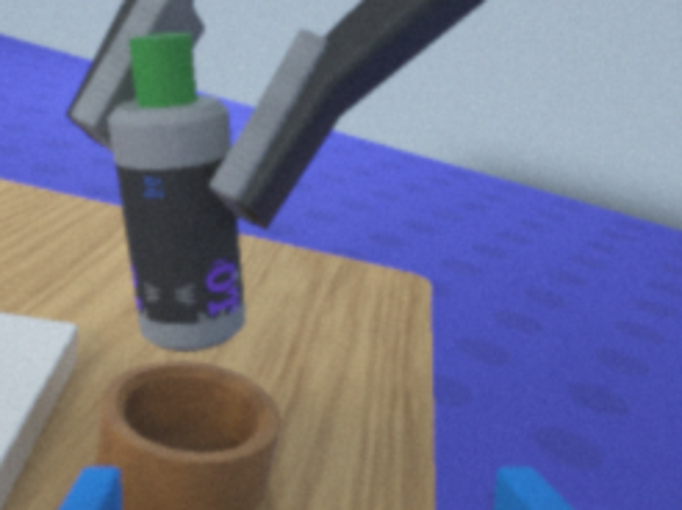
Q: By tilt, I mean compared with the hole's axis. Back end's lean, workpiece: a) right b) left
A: b
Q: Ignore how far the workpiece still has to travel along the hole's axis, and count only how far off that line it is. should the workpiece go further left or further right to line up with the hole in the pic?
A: further right
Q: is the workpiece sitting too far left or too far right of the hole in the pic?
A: too far left
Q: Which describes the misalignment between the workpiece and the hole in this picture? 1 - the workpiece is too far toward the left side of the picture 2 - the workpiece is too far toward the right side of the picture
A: 1
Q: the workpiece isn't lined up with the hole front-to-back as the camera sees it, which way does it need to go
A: back, away from the camera
